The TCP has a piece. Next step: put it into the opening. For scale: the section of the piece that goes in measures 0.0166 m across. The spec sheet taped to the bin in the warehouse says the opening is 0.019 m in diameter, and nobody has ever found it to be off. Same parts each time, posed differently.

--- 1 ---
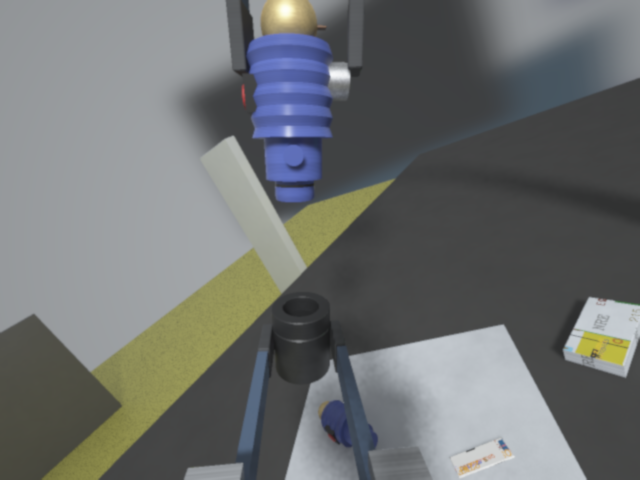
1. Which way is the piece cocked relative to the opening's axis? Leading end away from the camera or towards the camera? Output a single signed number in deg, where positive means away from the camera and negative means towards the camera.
-2
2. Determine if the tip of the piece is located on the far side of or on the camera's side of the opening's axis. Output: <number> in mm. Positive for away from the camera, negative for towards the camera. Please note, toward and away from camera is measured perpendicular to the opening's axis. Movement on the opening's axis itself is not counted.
-8.4

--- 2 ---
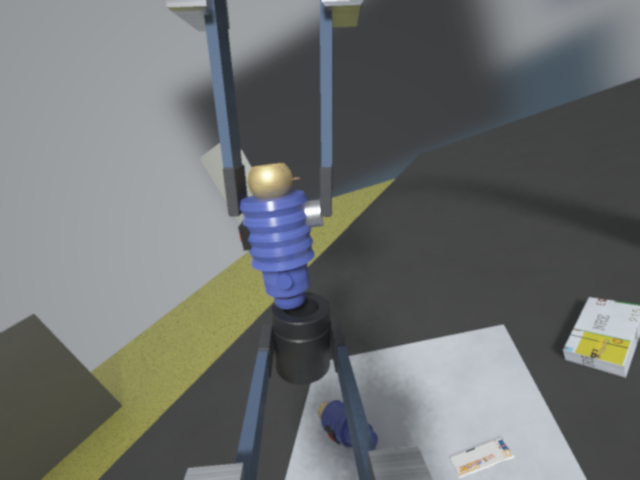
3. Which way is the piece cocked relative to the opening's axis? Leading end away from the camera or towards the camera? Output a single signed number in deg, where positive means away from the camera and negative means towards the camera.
-1
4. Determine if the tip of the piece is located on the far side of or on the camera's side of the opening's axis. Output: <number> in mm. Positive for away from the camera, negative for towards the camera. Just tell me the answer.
+2.8

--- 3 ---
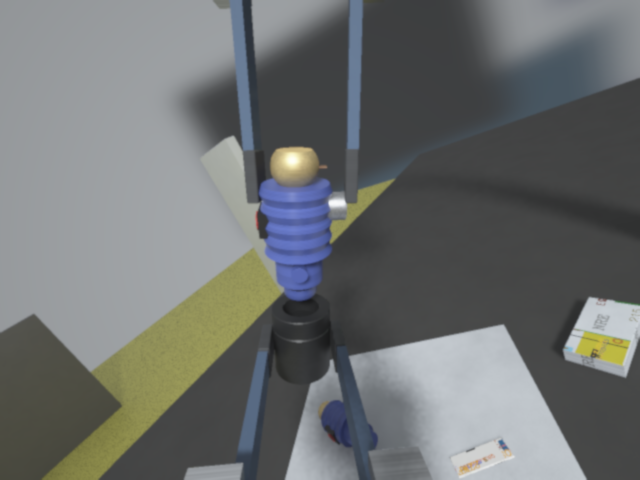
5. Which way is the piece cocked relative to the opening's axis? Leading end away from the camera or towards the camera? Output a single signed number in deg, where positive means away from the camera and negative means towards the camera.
+6
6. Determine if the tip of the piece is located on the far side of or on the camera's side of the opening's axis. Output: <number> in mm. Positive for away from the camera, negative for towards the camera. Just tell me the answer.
-0.1

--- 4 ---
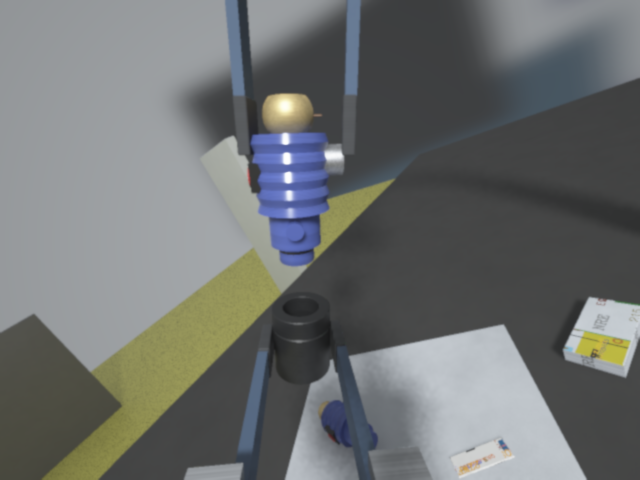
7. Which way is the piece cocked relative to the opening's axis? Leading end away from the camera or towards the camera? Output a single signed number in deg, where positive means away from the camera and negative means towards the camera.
0
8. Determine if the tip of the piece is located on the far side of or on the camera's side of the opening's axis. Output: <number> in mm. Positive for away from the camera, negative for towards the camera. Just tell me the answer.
-4.8

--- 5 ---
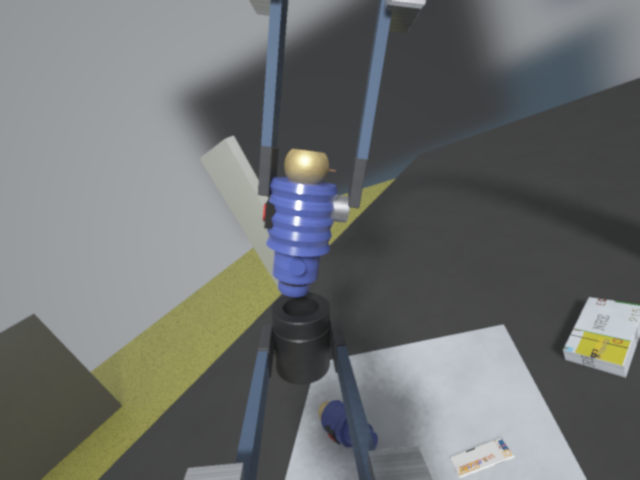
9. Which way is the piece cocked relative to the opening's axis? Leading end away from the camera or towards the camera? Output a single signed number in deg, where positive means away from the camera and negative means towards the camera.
-2
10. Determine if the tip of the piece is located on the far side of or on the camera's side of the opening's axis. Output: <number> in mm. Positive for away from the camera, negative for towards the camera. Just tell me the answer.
+3.2

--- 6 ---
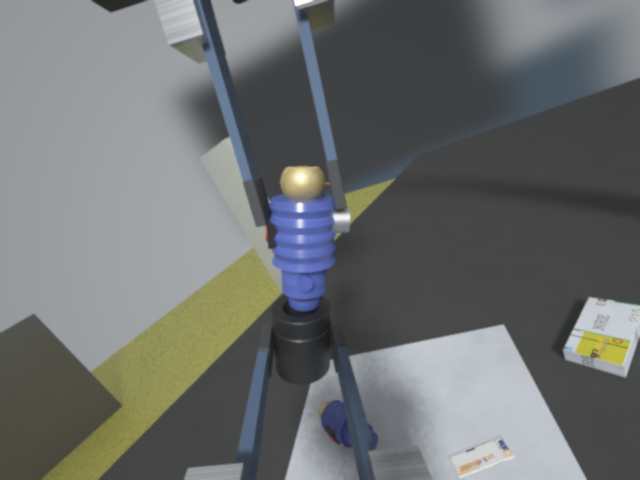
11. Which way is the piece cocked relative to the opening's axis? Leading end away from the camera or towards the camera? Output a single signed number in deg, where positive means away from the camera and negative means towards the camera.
-2
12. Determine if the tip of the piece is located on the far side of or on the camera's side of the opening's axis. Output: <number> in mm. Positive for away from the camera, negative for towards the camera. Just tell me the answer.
+1.9
